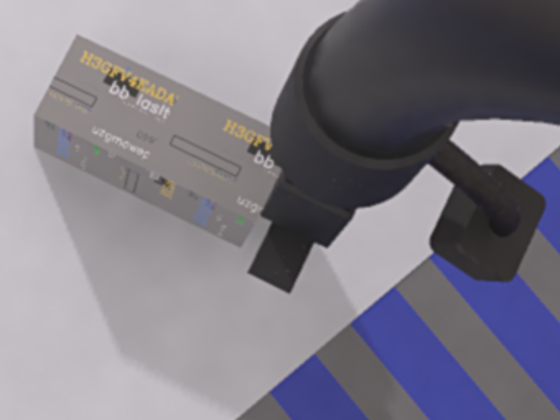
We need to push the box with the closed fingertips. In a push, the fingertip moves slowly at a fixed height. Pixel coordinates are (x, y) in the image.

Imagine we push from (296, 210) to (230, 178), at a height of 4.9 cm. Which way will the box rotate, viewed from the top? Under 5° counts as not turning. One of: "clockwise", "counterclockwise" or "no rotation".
no rotation
